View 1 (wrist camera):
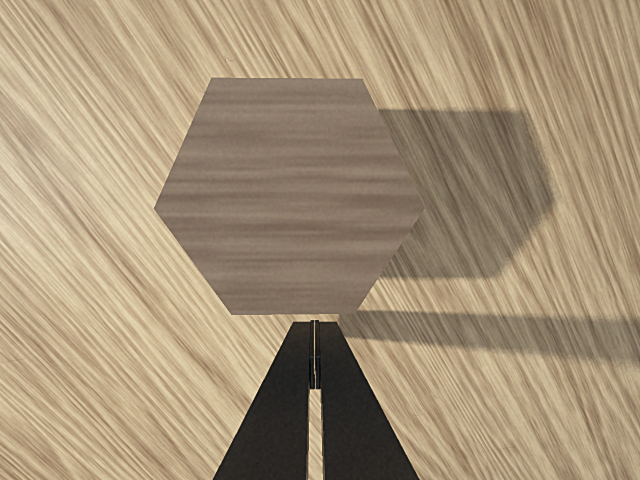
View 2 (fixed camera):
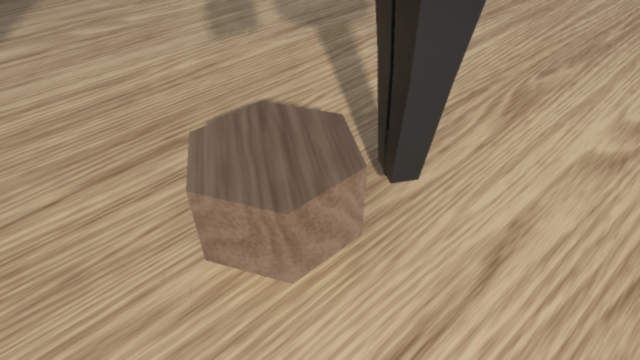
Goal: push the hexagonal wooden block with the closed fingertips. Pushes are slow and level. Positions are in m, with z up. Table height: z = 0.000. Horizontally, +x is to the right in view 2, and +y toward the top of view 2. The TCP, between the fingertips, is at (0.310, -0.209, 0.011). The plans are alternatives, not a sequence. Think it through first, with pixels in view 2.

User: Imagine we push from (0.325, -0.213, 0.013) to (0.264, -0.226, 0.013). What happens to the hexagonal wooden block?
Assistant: Center of mass: (276, 184)
Path: (430, 173) to (301, 192)
The line of the push goes through the center of mass.
That leaves almost no lever to turn it.
Answer: It slides along with almost no turn.

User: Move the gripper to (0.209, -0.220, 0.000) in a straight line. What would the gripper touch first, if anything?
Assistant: Path of the gripper's tip: (397, 172) to (189, 204)
Height above the table: 0.011 m to 0.000 m
After 0.018 m, a finger hits the hexagonal wooden block at (356, 145).
Answer: The hexagonal wooden block

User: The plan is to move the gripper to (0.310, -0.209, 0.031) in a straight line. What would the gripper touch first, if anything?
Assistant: Path of the gripper's tip: (397, 172) to (402, 137)
Height above the table: 0.011 m to 0.031 m
Nothing is in the way.
Answer: Nothing

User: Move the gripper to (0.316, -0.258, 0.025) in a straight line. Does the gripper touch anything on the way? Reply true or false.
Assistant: Path of the gripper's tip: (397, 172) to (436, 222)
Height above the table: 0.011 m to 0.025 m
Nothing is in the way.
Answer: false
